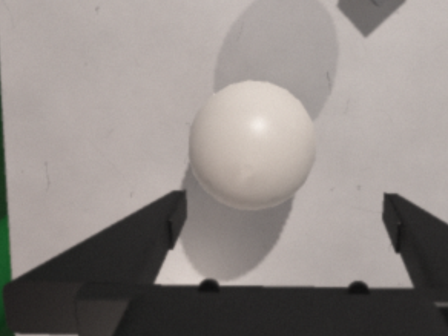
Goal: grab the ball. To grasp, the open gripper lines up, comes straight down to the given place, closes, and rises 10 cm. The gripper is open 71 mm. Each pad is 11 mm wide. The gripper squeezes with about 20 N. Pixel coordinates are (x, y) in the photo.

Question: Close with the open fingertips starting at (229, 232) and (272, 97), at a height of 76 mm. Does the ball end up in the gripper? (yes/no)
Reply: no
